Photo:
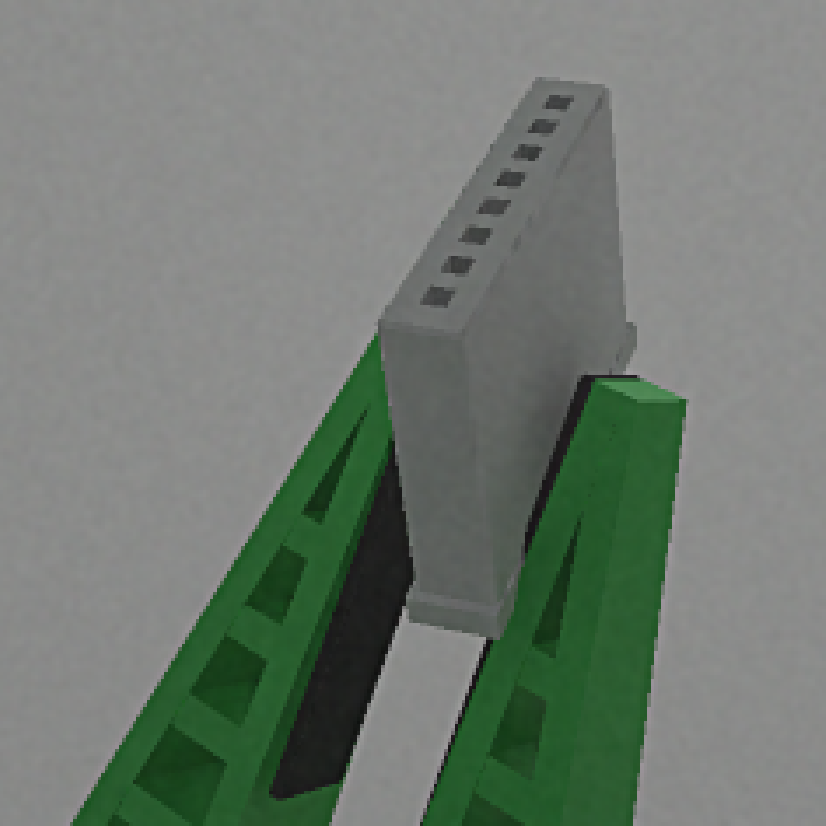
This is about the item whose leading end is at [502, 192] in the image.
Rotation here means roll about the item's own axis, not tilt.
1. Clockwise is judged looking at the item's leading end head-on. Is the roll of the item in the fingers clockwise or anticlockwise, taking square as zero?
anticlockwise

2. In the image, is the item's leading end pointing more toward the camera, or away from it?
toward

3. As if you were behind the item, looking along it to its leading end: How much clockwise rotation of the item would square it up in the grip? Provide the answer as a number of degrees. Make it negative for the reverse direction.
-18
